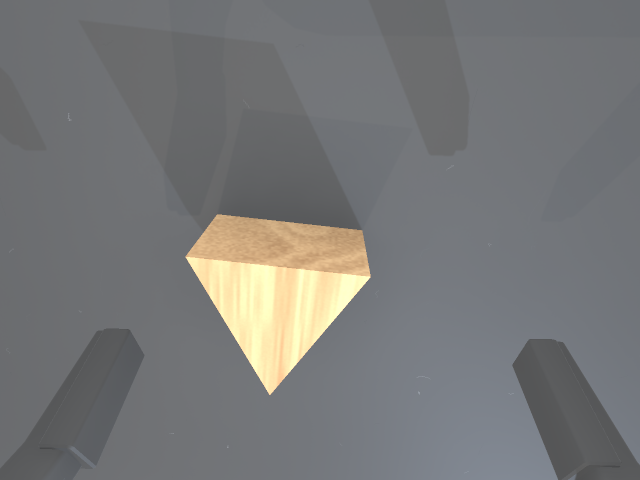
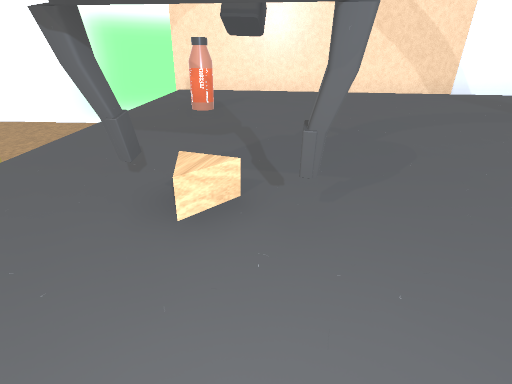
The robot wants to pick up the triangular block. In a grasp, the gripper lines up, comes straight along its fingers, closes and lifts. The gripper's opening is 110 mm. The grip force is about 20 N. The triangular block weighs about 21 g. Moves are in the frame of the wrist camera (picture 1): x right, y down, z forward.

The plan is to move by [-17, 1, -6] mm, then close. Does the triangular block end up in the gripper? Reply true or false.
false

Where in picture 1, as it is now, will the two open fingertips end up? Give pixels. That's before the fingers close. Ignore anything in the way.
[65, 351] and [466, 362]

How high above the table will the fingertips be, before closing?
38 mm

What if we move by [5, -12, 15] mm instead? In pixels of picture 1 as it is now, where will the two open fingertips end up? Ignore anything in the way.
[176, 293] and [509, 300]
